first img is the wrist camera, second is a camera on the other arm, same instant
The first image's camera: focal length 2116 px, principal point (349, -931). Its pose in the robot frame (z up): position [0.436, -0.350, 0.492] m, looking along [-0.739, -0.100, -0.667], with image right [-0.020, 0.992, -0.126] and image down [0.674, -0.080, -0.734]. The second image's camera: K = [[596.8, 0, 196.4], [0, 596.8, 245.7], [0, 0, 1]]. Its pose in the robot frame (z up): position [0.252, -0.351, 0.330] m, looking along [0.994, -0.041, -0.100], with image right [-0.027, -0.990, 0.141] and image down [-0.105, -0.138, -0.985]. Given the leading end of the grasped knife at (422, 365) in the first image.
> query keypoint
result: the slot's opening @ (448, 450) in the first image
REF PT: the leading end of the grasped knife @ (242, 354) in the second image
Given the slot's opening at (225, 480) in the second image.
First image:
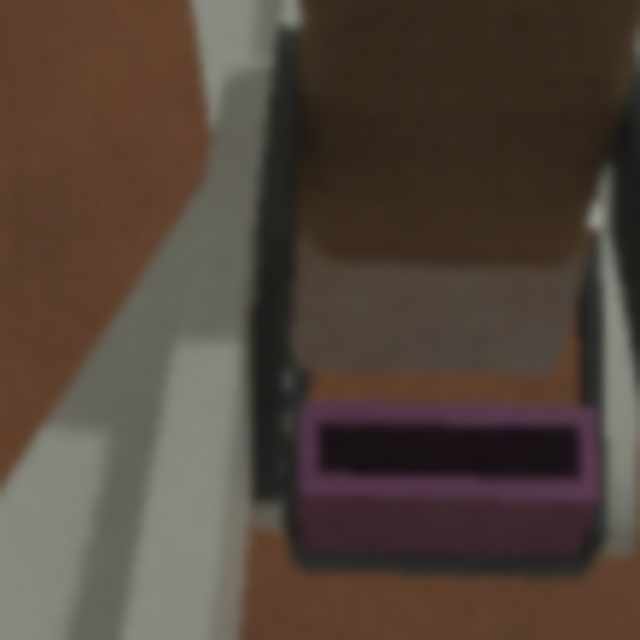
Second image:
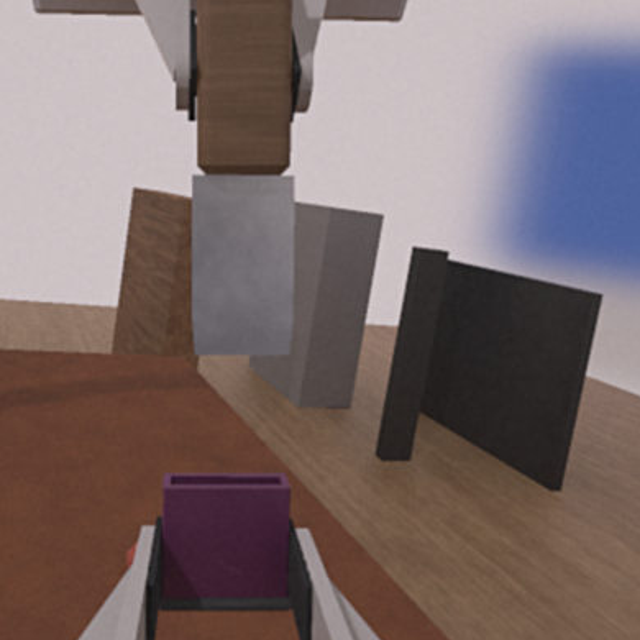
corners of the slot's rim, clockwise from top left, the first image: (317, 420), (579, 426), (582, 480), (315, 474)
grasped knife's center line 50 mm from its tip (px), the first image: (449, 153)
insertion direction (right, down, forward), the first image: [0.00, 0.71, 0.71]
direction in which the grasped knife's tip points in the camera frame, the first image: [-0.01, 0.71, 0.70]
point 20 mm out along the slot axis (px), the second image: (227, 391)
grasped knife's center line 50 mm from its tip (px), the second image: (243, 123)
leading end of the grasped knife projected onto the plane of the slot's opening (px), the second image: (239, 480)
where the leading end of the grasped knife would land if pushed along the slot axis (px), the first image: (415, 448)

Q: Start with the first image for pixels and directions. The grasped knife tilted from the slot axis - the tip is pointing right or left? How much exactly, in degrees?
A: left, 0.8°

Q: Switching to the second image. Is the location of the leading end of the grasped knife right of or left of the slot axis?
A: right

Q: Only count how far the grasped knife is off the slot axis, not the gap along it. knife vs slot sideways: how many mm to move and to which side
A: 3 mm, left
